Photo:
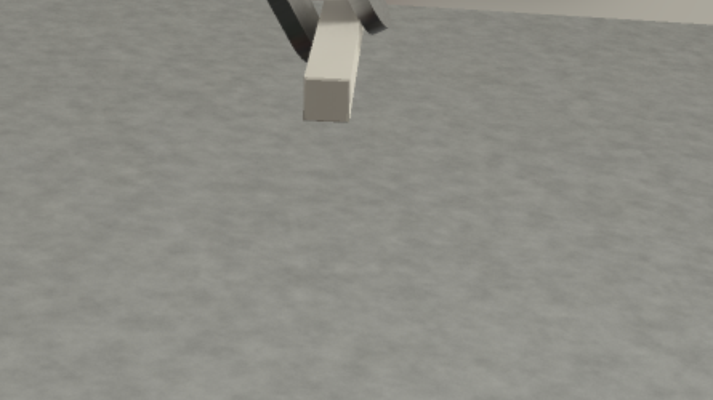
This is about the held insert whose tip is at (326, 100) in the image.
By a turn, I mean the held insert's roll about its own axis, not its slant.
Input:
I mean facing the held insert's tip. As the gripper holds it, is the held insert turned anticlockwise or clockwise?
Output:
clockwise
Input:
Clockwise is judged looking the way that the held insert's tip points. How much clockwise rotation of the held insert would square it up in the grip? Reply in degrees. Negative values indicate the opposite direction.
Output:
28
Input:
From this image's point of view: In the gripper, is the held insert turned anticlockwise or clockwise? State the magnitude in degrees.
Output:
28° clockwise
